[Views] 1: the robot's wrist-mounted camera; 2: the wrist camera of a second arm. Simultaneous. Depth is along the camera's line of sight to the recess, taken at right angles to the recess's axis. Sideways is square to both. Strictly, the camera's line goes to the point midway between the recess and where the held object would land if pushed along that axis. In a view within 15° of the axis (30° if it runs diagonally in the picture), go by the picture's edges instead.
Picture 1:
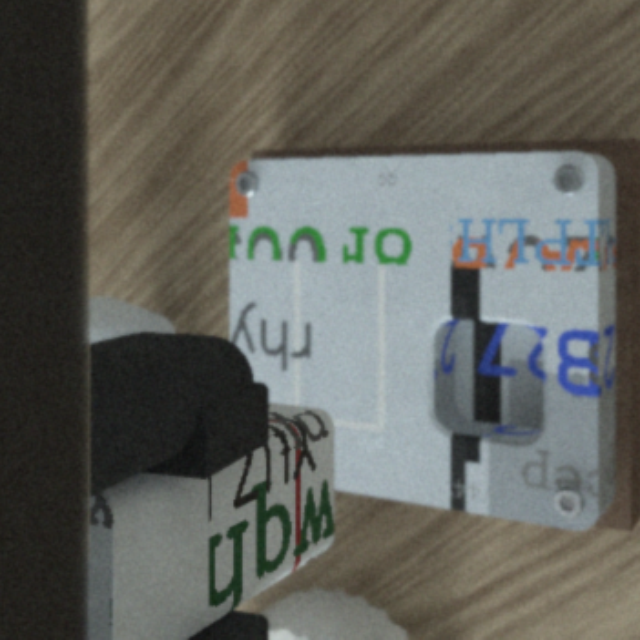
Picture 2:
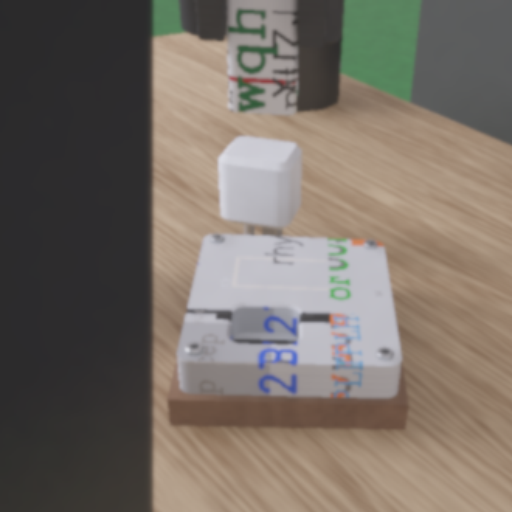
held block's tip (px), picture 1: (274, 471)
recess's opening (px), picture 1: (485, 379)
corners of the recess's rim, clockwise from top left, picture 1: (432, 318), (541, 325), (541, 445), (432, 431)
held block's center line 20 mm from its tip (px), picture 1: (178, 515)
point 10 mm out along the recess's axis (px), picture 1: (466, 388)
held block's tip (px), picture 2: (263, 102)
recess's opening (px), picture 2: (265, 322)
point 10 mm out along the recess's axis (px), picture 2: (265, 298)
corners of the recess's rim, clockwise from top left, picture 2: (233, 303), (299, 305), (298, 343), (227, 341)
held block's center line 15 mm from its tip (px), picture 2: (263, 47)
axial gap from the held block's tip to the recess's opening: 75 mm
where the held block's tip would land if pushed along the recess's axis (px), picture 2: (265, 320)
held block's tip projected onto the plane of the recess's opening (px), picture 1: (477, 379)
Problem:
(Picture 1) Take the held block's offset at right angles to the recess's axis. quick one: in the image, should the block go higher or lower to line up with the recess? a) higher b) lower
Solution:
b
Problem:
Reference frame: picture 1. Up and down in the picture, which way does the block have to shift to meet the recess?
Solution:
Down
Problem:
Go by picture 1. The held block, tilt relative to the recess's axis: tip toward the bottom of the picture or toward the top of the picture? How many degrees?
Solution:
0°
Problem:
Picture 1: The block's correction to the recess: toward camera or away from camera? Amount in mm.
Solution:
Toward camera, 2 mm.
